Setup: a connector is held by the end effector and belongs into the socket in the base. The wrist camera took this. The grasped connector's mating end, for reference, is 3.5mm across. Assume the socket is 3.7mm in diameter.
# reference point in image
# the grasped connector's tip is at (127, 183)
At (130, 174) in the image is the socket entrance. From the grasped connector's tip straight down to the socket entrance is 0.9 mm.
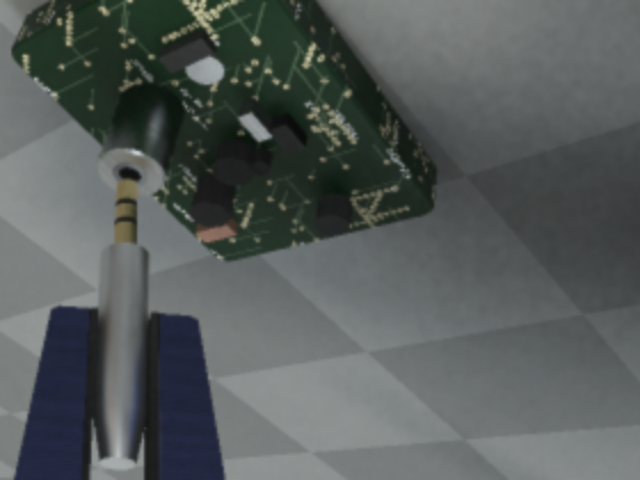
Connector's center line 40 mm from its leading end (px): (119, 414)
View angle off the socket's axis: 52°
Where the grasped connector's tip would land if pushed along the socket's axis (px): (128, 179)
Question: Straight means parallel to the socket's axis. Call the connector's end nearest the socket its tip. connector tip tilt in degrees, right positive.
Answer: -13
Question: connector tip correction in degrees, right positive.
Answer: 13
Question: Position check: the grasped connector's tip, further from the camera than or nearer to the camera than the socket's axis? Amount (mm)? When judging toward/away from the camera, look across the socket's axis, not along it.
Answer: Further, 1.3 mm
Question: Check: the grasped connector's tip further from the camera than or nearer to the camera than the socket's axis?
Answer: Further
